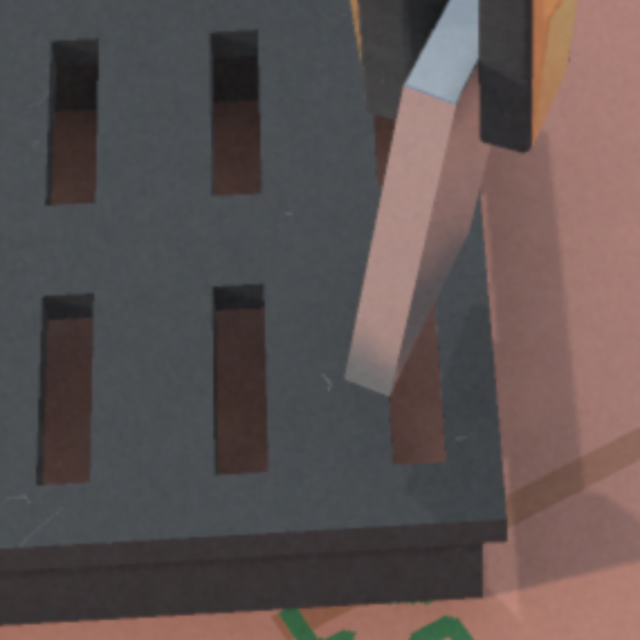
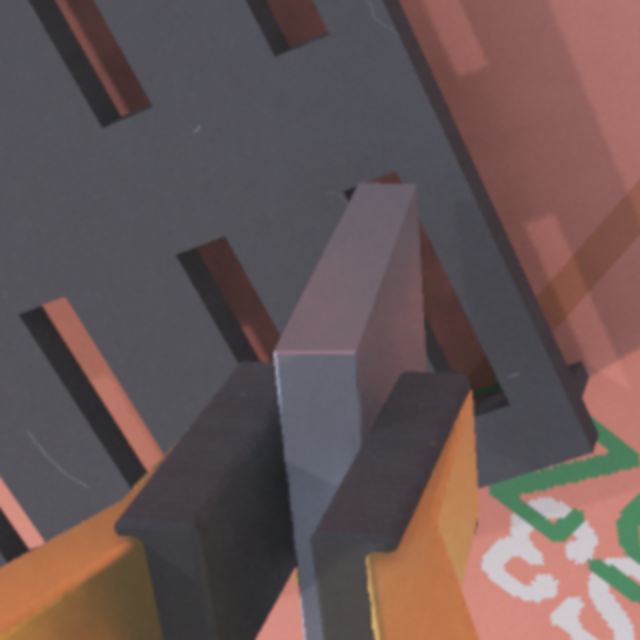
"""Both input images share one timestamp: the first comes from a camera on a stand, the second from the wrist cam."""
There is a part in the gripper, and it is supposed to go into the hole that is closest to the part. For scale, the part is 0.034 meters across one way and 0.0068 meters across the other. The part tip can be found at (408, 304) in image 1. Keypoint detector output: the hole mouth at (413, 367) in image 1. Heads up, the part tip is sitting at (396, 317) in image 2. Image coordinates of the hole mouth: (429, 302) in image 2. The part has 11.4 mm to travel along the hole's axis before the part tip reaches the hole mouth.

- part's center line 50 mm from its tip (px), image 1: (463, 59)
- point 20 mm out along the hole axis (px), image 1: (409, 280)
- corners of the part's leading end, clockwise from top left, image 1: (426, 215), (468, 232), (389, 397), (344, 379)
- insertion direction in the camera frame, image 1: [0.02, 0.52, 0.85]
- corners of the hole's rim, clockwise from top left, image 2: (342, 191), (396, 171), (510, 405), (460, 421)
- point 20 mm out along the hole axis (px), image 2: (390, 363)
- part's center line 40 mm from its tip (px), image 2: (357, 444)
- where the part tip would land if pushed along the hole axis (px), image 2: (418, 284)
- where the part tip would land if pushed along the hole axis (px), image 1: (410, 352)
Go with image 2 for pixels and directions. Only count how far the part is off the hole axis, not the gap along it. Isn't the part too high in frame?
Yes
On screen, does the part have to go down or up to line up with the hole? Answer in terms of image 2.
Down
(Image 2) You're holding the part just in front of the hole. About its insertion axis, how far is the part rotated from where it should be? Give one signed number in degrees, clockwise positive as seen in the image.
+23°
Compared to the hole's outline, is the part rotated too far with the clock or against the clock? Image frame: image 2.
with
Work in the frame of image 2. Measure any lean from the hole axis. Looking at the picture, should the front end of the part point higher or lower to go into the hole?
higher
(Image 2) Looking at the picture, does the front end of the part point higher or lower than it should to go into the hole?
lower
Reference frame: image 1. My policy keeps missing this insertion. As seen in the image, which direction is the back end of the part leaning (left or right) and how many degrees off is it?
Right, 10 degrees
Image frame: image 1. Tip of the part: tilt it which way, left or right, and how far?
10° to the right
